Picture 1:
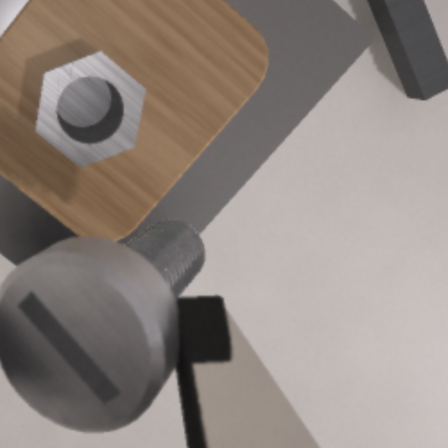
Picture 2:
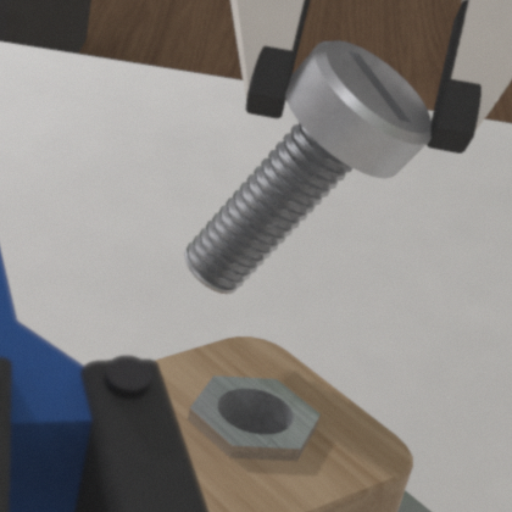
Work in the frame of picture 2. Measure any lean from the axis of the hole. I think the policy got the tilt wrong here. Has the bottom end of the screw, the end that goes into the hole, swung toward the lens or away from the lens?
away

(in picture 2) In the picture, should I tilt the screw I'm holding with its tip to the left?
No

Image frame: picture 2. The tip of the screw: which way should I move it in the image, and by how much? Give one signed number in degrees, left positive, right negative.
-27°

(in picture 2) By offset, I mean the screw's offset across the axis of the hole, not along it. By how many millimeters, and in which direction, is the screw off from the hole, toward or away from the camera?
33 mm away from the camera

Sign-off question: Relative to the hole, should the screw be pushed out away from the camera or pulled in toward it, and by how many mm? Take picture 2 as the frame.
In toward the camera, 33 mm

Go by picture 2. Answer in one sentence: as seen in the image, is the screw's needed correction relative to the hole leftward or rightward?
Its needed correction is rightward.

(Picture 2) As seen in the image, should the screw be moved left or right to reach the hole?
Right

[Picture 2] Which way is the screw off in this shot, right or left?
It's off to the left.
